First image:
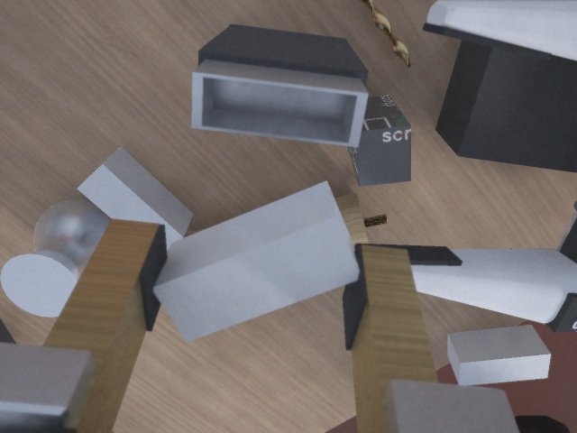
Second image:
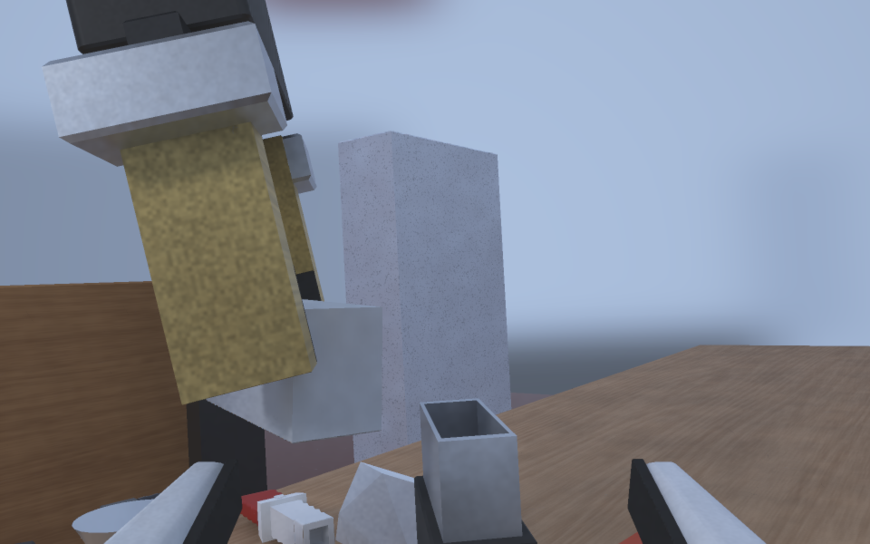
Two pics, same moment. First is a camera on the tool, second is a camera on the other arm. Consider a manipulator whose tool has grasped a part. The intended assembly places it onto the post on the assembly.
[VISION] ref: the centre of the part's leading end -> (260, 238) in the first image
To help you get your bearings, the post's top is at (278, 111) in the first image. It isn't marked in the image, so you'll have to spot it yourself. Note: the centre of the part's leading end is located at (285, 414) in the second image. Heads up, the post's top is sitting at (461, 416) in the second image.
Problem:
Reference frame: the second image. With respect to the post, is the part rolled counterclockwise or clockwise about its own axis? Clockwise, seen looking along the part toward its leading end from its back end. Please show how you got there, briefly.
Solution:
Across its leading end, its midline runs from (243, 419) to (324, 409)
Matched to the post, that would run from (241, 415) to (328, 414)
So it's rolled about 30° counterclockwise
=> counterclockwise

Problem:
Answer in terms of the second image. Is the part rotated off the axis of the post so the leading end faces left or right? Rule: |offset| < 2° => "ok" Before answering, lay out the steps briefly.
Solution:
Leading end at (285, 414)
10 mm back along its center line: (285, 371)
If it were straight, that would be at (283, 371)
The difference has a component of 2.6 px right
At about 4.42 px/mm, that's 2.6 / 4.42 = 0.6 mm
Its back end leans asin(0.6 / 10) = 3° that way, so its leading end points left
=> left

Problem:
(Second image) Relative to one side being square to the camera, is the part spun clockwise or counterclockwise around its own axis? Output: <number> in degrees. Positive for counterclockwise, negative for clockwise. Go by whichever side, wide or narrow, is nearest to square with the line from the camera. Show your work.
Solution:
Across its leading end, its midline runs from (243, 419) to (324, 409)
Square to the camera, that would run from (240, 416) to (328, 413)
So it's rolled about 23° counterclockwise
=> 23

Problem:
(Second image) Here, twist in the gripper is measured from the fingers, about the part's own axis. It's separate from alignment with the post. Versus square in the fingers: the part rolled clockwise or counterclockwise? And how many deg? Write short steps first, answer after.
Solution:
Across its leading end, its midline runs from (243, 419) to (324, 409)
Square in the fingers, that would run from (241, 415) to (328, 414)
So it's rolled about 30° counterclockwise
=> counterclockwise, 30°

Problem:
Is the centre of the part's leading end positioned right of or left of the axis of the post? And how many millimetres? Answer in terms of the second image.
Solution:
left, 40.5 mm

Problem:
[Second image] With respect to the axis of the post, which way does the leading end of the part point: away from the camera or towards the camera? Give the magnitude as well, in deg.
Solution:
away, 2°

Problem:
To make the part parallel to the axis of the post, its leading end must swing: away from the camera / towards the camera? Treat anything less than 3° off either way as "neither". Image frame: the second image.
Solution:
neither
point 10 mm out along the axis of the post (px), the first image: (276, 121)
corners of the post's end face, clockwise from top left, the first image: (192, 71), (368, 93), (358, 147), (191, 128)
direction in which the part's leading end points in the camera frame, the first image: [-0.03, -0.41, 0.91]
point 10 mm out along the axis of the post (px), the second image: (458, 373)
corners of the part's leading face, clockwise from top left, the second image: (206, 400), (280, 393), (381, 431), (292, 444)
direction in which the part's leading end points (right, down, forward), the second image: [-0.01, 1.00, 0.00]
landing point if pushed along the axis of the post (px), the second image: (285, 428)
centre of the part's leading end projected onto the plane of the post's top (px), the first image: (261, 233)
